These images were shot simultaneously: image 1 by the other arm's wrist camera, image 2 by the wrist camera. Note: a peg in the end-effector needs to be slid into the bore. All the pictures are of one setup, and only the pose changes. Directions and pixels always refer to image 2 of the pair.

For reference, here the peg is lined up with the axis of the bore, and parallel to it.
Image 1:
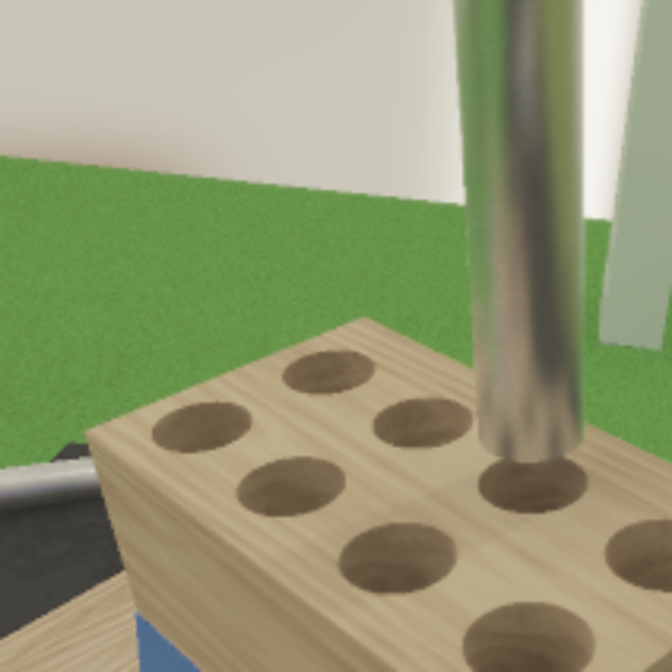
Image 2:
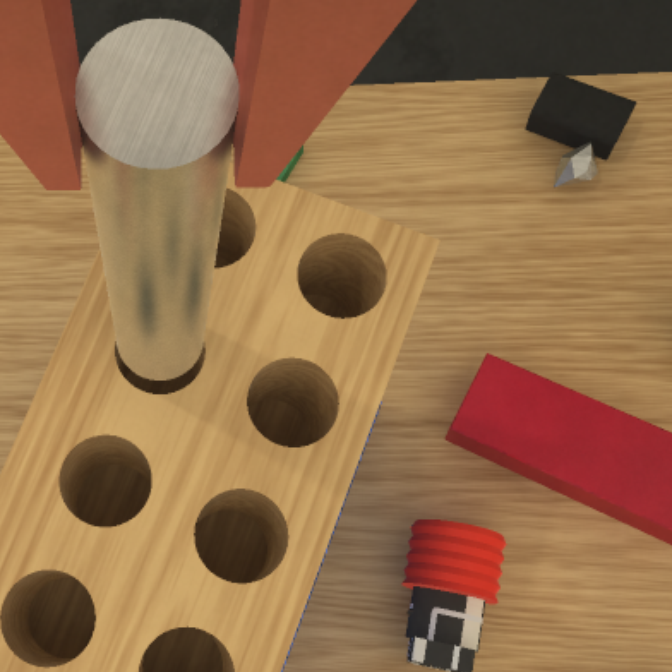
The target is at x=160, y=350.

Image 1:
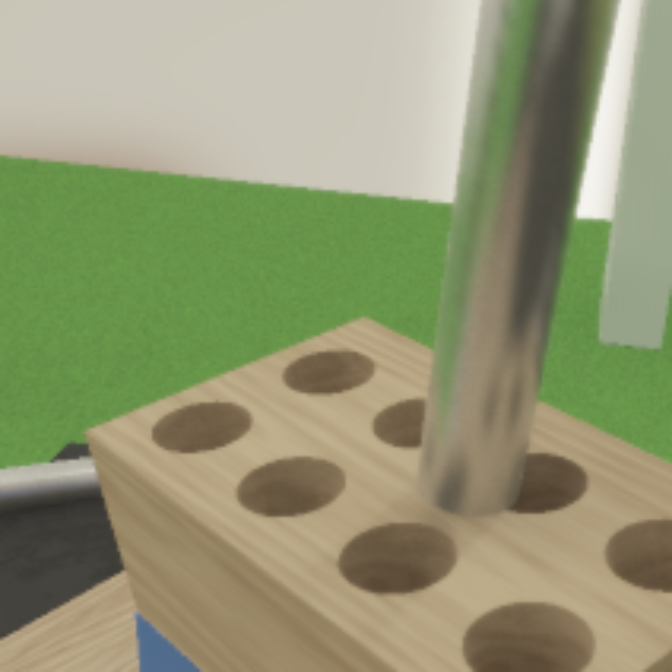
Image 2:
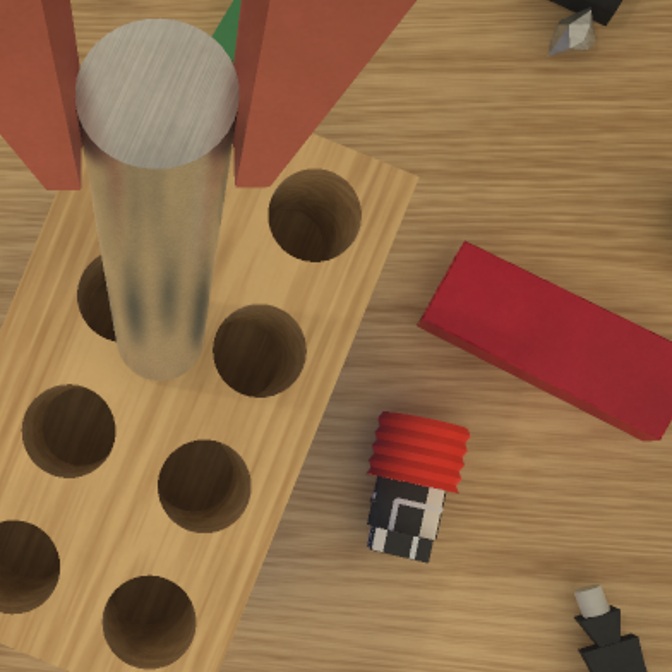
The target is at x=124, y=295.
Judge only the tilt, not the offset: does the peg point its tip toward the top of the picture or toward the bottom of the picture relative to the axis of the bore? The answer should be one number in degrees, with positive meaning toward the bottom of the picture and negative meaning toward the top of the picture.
+12

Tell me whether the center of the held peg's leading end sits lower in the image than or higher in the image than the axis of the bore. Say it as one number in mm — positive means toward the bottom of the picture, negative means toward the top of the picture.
+10
